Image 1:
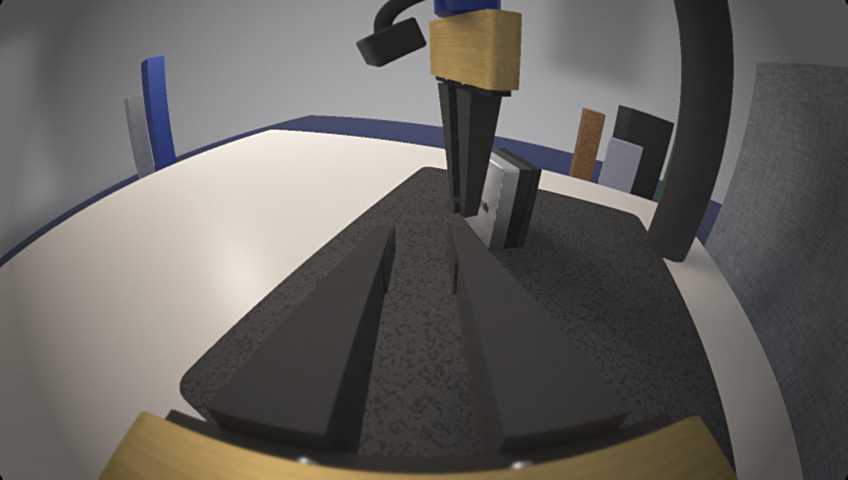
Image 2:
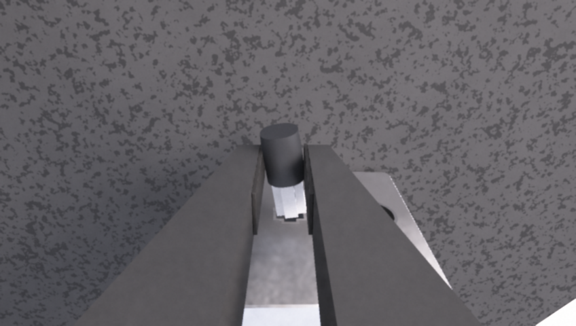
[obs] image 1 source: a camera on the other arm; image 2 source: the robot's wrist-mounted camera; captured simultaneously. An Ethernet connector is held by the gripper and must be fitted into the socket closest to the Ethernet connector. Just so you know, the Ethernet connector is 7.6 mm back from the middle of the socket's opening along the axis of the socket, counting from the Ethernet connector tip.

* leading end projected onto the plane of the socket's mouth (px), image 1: x=486, y=201
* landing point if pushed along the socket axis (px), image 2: x=290, y=224
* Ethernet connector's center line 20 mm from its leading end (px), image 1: x=463, y=204
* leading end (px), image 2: x=291, y=209
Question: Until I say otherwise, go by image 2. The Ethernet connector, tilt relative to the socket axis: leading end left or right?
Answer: right
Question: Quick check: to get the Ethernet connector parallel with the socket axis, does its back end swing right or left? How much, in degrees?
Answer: 10.7° right
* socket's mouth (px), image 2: x=289, y=213
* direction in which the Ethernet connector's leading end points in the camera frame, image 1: [0.90, -0.19, 0.40]
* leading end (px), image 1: x=480, y=201
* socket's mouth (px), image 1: x=485, y=207
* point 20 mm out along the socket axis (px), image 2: x=292, y=173
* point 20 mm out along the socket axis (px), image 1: x=468, y=208
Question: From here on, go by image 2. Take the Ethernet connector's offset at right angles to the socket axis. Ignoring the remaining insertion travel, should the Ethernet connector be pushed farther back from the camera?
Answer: Yes.
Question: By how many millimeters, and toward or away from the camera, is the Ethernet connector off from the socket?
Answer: 7.6 mm toward the camera.
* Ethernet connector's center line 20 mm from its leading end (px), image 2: x=284, y=167
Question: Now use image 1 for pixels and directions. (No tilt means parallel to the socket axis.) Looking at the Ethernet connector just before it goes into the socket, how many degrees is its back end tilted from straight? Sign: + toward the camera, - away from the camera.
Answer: +9.4°
